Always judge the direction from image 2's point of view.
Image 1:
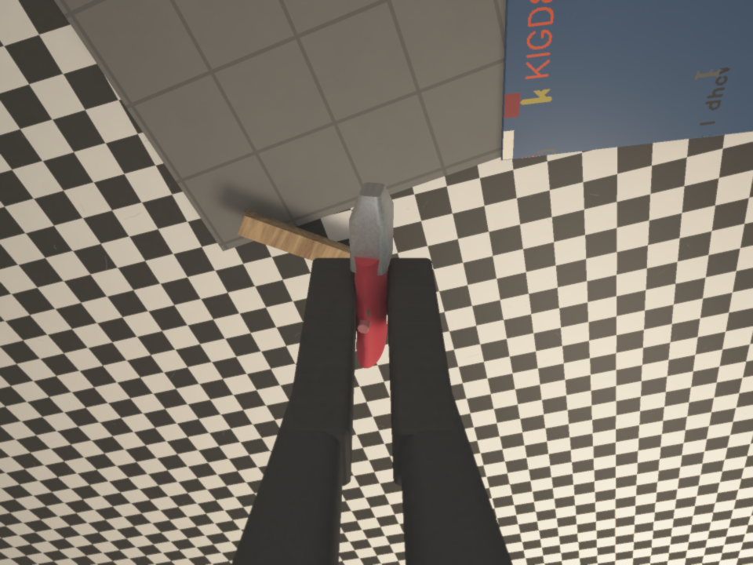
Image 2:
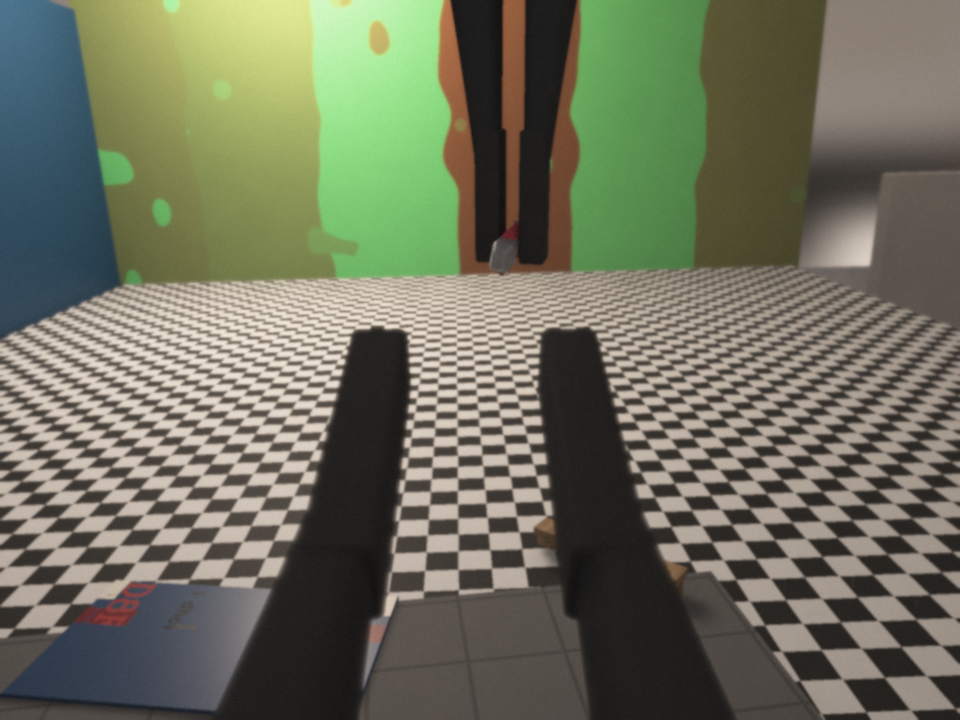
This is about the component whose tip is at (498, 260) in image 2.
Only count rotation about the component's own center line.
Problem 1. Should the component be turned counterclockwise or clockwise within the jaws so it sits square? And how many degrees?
counterclockwise, 11.1°
